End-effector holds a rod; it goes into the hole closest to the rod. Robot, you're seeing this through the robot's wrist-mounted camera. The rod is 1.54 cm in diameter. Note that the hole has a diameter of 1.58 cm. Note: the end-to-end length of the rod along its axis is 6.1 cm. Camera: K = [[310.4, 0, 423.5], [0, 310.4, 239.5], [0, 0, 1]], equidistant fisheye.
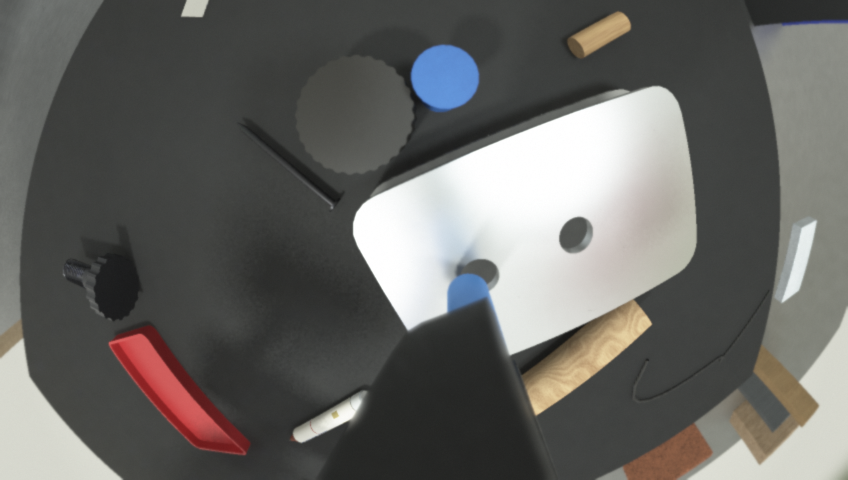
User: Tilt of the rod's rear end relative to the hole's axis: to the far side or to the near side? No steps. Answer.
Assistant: near side
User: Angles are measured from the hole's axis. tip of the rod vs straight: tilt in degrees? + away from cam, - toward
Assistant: +9°
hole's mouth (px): (480, 276)
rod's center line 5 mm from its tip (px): (468, 298)
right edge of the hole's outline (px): (499, 271)
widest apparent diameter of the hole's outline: 40 px
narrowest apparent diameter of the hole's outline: 34 px
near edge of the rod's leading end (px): (462, 274)
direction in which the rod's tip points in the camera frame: [0.07, -0.22, 0.97]
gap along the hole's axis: 9 mm
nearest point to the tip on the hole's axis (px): (483, 288)
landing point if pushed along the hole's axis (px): (465, 281)
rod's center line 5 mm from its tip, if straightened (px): (469, 300)
